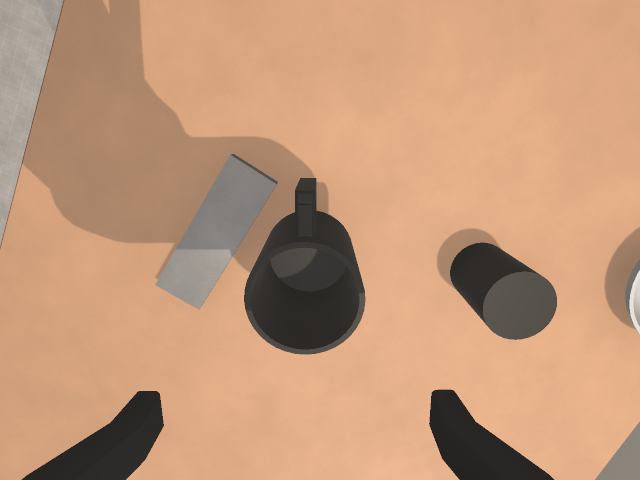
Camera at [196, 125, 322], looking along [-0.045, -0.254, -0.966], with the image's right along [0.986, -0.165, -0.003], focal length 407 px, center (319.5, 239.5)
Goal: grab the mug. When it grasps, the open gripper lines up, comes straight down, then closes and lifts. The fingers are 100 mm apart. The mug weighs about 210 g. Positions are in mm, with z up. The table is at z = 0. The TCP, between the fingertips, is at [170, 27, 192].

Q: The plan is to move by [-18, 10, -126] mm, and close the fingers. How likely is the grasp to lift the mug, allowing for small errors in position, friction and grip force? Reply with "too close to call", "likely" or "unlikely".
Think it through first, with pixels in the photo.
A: Open fingertips: [203, 276] and [353, 275]
Their height above the table: 66 mm
Way in: a finger hits the mug at [360, 281].
Answer: unlikely

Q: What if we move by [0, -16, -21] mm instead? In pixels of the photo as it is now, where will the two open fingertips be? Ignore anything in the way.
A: [189, 409] and [421, 408]

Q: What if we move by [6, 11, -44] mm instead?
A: [204, 326] and [416, 325]

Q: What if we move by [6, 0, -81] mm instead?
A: [226, 313] and [403, 312]

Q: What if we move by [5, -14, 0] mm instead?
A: [183, 440] and [446, 439]
